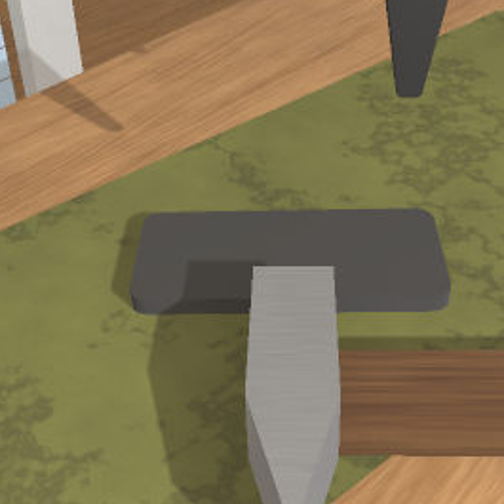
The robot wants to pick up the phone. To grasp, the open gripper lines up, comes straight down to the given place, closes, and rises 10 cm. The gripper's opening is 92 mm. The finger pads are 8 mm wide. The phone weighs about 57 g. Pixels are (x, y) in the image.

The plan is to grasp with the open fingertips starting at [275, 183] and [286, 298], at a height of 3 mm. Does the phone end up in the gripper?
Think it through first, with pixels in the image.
Way in: a finger hits the phone at [279, 290].
Answer: No.
